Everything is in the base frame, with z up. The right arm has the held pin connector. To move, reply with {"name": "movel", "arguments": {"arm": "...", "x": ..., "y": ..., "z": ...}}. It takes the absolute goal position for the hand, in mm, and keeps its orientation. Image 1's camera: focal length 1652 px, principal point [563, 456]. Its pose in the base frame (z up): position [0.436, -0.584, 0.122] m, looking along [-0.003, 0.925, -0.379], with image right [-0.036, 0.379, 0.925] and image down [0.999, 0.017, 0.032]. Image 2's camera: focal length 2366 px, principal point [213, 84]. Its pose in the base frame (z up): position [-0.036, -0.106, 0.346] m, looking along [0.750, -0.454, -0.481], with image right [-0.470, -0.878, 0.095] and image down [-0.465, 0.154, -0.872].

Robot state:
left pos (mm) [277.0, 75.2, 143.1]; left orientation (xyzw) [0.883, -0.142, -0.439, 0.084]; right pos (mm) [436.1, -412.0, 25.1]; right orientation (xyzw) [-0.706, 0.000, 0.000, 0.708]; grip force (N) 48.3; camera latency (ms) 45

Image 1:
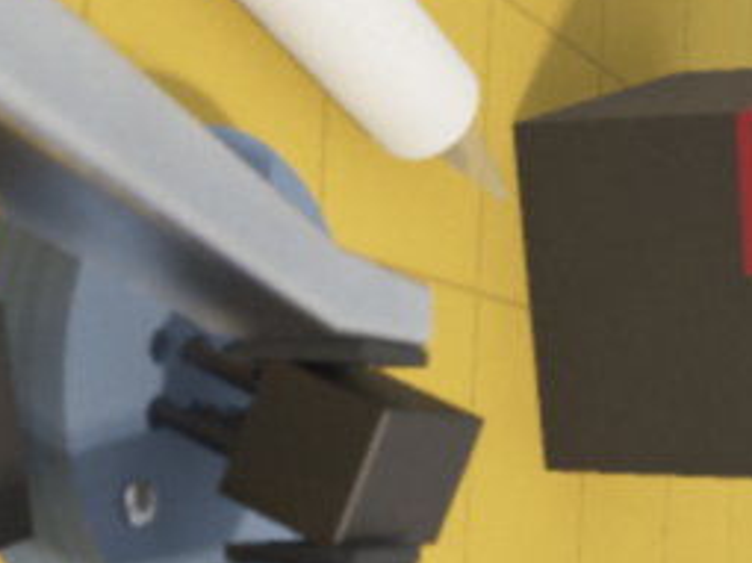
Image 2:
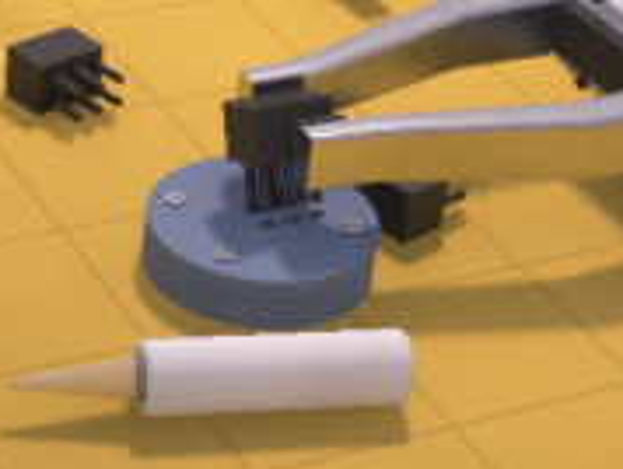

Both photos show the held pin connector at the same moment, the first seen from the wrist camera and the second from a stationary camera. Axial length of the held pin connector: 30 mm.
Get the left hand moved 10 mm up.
{"name": "movel", "arguments": {"arm": "left", "x": 277.0, "y": 75.2, "z": 153.1}}
